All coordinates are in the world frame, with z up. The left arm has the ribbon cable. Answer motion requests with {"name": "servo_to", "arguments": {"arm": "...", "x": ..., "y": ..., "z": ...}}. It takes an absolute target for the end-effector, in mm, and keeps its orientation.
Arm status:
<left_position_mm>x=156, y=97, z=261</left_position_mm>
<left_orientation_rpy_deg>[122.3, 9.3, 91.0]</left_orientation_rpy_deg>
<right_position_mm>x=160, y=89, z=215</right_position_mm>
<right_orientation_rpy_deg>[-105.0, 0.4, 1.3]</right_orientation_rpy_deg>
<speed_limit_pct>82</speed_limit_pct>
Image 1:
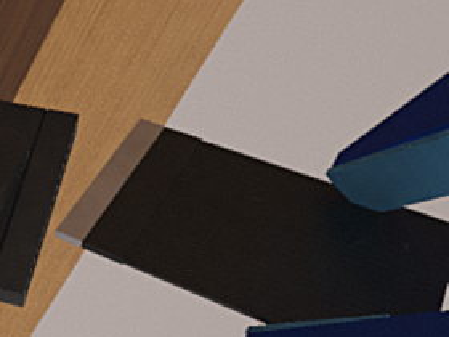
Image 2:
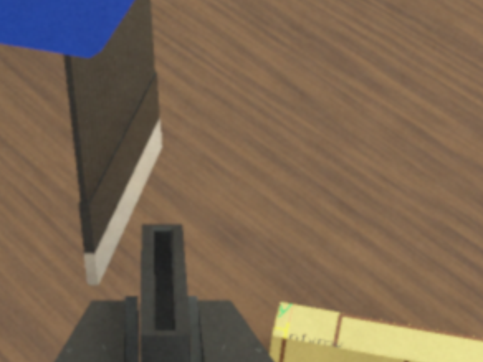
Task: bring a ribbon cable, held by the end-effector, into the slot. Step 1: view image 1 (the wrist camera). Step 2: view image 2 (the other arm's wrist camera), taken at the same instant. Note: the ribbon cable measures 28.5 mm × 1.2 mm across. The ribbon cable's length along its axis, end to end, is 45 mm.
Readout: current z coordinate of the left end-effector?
261 mm

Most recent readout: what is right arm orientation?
[-105.0, 0.4, 1.3]
